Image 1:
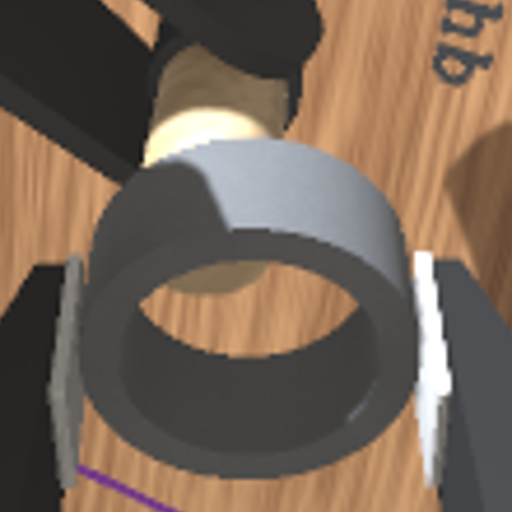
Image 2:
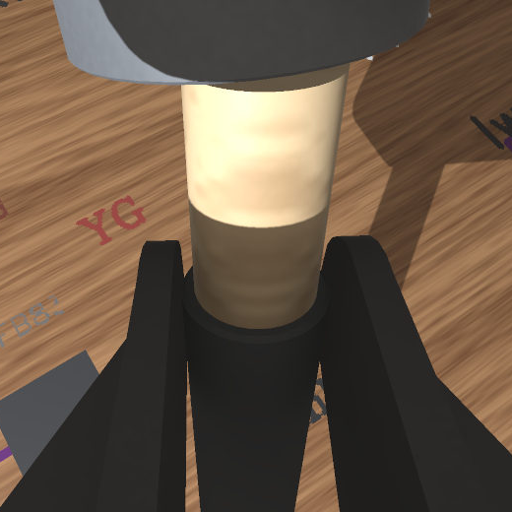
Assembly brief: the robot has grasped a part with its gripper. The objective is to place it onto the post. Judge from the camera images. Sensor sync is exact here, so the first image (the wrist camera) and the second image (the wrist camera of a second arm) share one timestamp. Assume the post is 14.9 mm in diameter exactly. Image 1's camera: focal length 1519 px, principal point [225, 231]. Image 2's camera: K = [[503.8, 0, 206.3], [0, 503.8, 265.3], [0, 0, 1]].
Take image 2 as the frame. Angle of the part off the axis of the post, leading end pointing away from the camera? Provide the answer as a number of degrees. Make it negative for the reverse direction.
-2

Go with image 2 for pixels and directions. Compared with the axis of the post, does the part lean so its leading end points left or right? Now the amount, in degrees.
right, 5°

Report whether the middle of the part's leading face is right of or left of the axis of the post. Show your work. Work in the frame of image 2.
Leading end at [240, 28], post at [263, 61]
Gap along the axis ≈ 1.5 mm
Pushed straight on, it lands at [240, 45]
Its miss has a component of 23.4 px left
Scale that way ≈ 10.84 px/mm
Offset = 23.4 / 10.84 = 2.2 mm
=> left

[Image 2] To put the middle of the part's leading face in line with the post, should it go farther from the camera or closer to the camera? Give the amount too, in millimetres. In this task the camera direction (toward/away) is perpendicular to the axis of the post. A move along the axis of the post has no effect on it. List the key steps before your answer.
Image 2: leading end at [240, 28], post at [263, 61]
Image 1: leading end at [248, 266], post at [201, 242]
Let g be the gap along the axis, d the offset away from image 2's camera, and s the offset to the right in image 2
s ≈ -2.2 mm
In image 2 it looks 2.8 mm out along the axis: 0.95 g + 0.3 d + 0.01 s = 2.8
In image 1 it looks 5.2 mm across the axis (right is positive): 0.83 d - 0.56 s = 5.2
Solving: g = 1.5 mm, d = 4.8 mm
=> closer, 4.8 mm
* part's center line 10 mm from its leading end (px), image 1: [249, 331]
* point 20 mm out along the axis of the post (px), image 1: [179, 383]
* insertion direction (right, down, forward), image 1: [0.09, -0.65, 0.76]
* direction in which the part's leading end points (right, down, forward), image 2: [0.11, 0.79, 0.60]
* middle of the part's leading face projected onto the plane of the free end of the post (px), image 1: [249, 256]

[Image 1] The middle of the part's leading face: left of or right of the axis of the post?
right

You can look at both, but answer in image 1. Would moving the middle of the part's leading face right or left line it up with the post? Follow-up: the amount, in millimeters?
left, 5.1 mm
